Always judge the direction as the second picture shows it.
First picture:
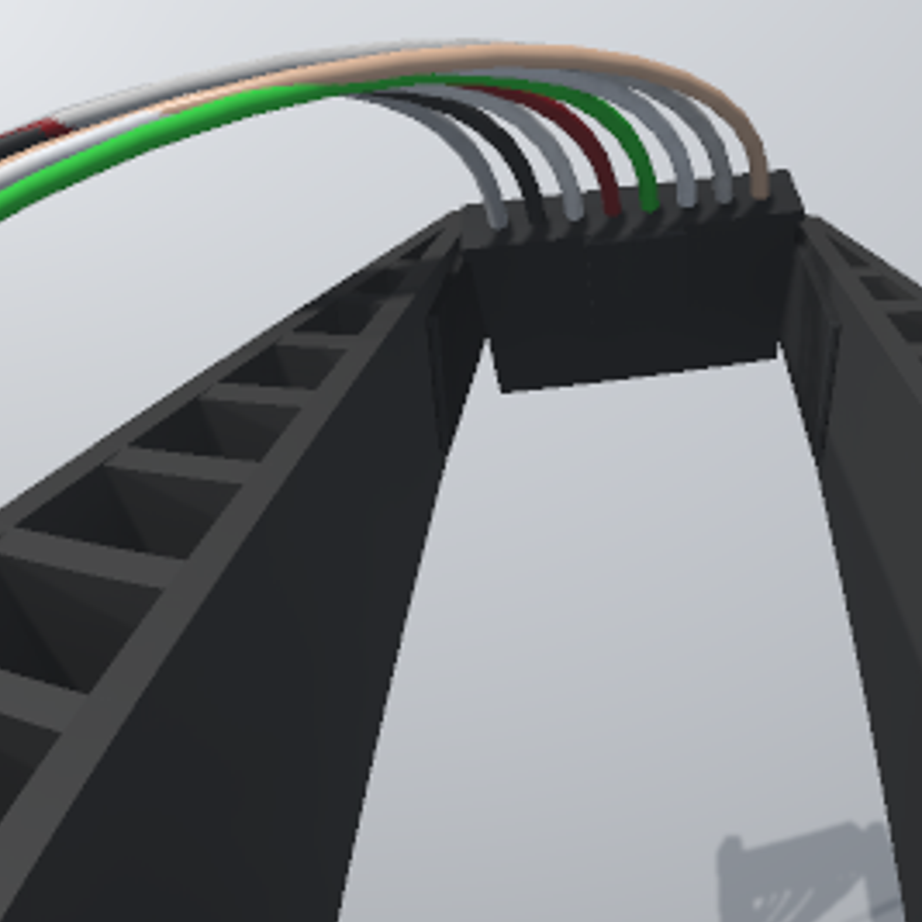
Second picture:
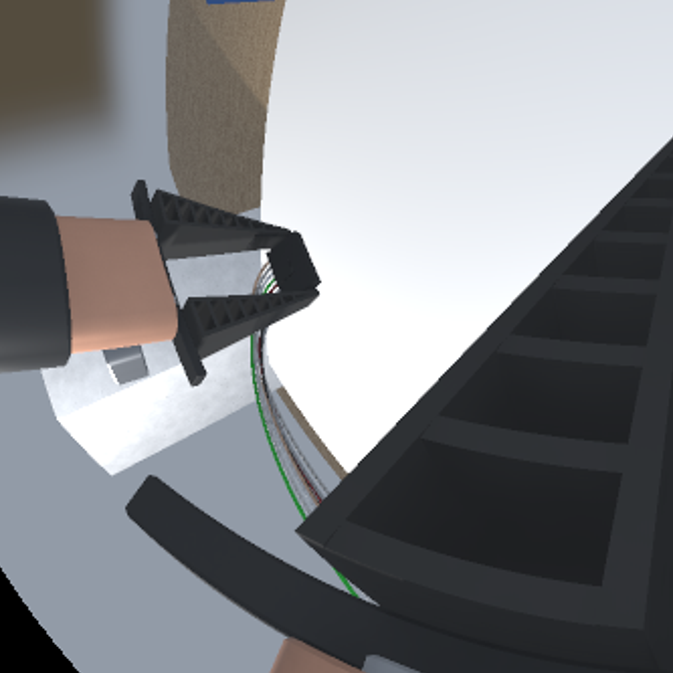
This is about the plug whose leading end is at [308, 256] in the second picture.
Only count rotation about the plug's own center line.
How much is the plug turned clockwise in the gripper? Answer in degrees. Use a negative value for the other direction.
9

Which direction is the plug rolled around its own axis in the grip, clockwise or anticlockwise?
clockwise
